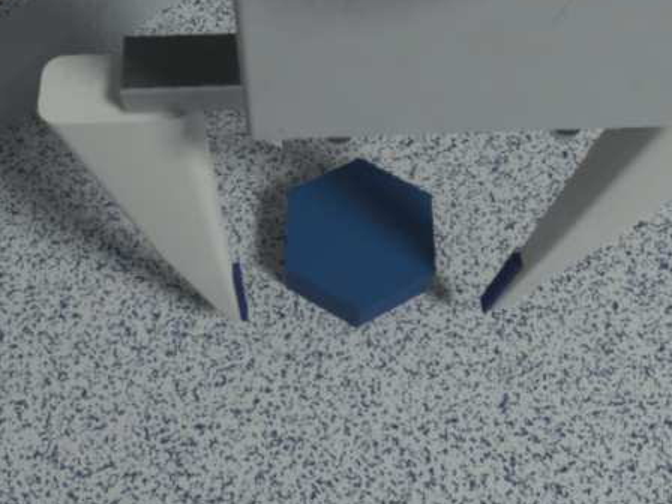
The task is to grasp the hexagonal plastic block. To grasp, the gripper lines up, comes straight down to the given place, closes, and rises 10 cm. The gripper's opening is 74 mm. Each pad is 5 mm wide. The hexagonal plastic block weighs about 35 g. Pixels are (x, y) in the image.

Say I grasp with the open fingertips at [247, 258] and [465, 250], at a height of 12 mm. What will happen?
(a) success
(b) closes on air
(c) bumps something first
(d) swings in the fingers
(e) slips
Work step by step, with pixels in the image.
Way in: clear.
The fingers overlap it by 7 mm from their tips.
Width at the pads: 48 mm
Once gripped, the pads press on it about 5° from head-on.
Weight: about 35 g
Center of mass: [357, 241], 6 mm horizontally from the middle of where it's gripped
The pads can hold that.
Answer: a
